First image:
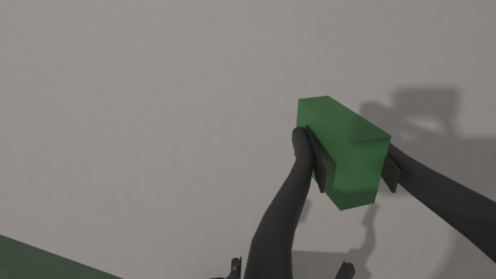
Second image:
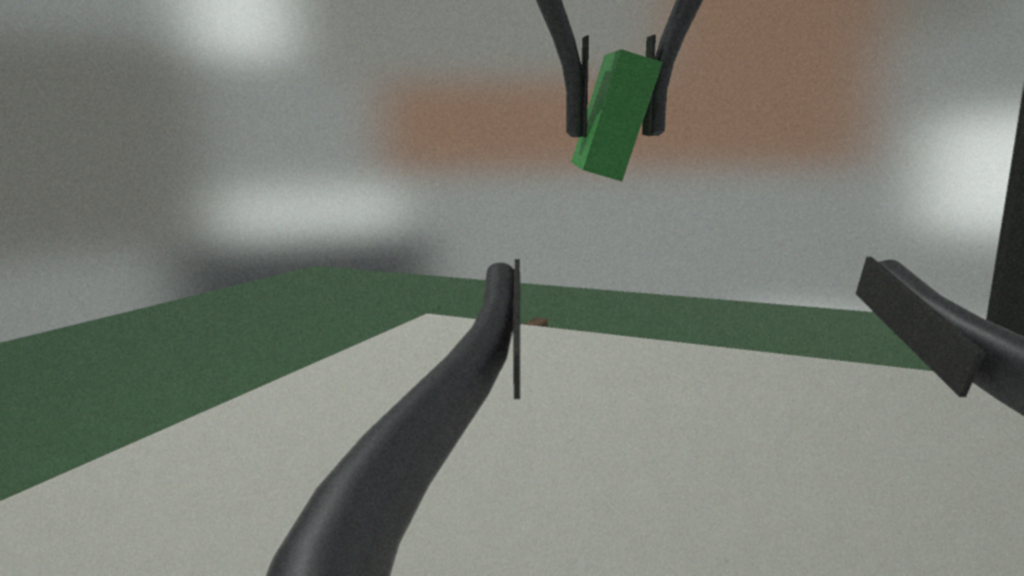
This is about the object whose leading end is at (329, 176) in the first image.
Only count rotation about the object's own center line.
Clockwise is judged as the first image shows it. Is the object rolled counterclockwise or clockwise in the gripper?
Counterclockwise
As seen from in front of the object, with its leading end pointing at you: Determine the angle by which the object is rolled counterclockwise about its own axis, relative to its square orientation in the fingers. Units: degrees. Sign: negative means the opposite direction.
-17
